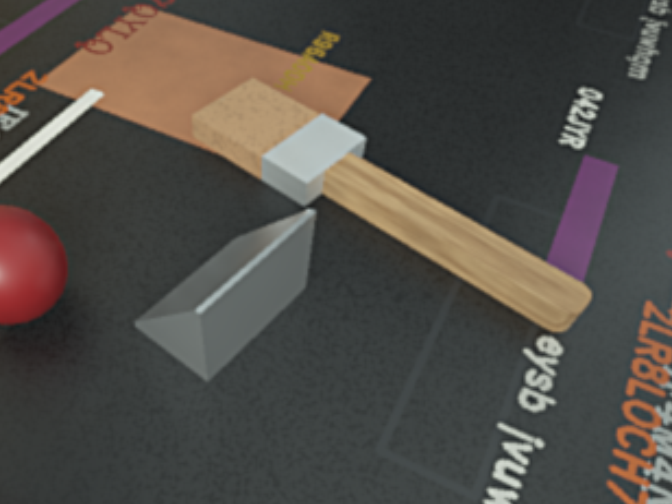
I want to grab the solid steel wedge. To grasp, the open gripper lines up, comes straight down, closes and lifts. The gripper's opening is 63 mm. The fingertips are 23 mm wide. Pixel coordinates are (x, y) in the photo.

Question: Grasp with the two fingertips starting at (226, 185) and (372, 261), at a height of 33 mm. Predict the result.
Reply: It swings in the fingers, since they grip too far from its center of mass.
